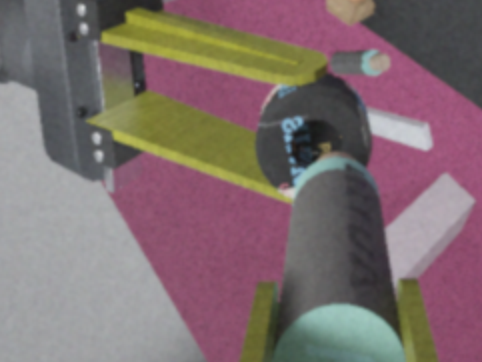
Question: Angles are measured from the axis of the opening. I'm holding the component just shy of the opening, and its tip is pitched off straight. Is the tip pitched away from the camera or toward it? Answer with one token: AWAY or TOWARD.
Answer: AWAY
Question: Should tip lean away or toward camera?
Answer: toward
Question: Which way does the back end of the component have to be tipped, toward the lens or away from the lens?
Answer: Away from the lens
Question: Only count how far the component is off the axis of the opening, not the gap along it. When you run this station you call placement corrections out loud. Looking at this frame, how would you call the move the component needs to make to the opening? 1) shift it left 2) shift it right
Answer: 1
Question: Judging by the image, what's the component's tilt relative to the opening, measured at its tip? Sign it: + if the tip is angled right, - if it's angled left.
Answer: 2°
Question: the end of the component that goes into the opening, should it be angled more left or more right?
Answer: left
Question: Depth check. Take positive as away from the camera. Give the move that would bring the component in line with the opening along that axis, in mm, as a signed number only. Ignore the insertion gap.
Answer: -4.9
